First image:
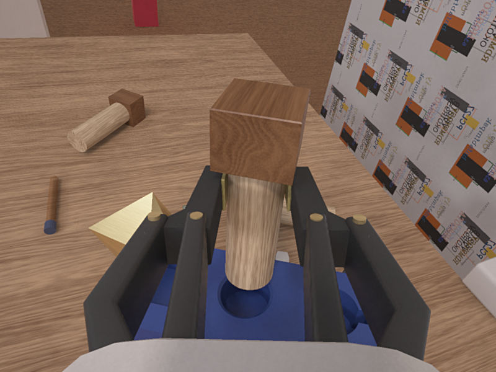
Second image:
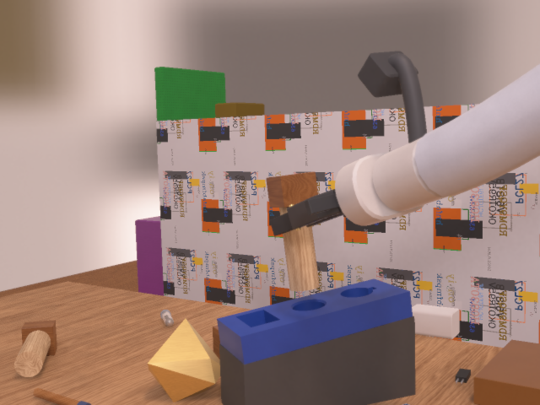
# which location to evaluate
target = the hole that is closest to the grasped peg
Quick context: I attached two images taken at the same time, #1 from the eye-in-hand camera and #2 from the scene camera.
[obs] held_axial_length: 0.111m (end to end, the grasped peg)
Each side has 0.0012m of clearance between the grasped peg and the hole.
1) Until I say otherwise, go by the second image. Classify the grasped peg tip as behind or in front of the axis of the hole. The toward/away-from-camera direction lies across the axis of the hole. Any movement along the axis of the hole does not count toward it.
Behind
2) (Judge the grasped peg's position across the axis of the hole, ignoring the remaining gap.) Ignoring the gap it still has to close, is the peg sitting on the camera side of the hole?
No
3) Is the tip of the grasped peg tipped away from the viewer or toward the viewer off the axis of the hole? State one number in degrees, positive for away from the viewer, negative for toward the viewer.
-6
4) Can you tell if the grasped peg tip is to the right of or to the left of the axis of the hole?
Left
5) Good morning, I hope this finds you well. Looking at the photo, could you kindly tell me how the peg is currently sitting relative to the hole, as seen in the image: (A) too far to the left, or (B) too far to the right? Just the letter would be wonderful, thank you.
A
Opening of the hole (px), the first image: (245, 292)
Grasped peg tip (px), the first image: (249, 270)
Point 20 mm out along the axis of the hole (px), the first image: (244, 273)
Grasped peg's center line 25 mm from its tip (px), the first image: (251, 241)
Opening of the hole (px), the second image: (308, 304)
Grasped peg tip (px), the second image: (304, 288)
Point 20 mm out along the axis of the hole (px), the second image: (306, 284)
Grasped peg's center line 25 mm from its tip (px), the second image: (301, 262)
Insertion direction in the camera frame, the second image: [0.13, 0.98, 0.14]
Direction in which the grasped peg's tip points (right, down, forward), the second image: [0.13, 0.99, 0.04]
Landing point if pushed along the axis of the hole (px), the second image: (306, 303)
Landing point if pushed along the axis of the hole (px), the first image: (249, 284)
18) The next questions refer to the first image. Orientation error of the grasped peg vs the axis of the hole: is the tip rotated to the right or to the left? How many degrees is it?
4 degrees left
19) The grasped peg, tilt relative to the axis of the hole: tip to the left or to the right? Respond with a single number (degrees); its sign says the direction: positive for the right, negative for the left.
-4
